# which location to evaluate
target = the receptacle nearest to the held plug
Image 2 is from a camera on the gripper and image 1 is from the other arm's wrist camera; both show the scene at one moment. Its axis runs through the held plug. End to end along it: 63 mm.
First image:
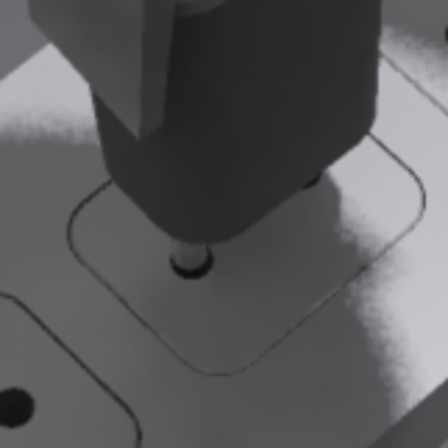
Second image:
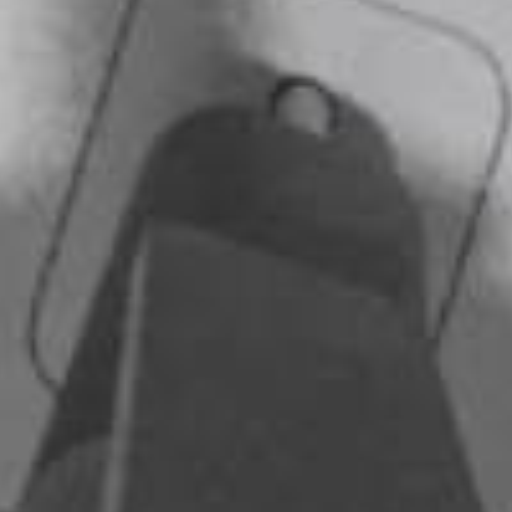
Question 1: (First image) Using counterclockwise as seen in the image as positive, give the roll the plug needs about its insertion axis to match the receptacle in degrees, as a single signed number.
2
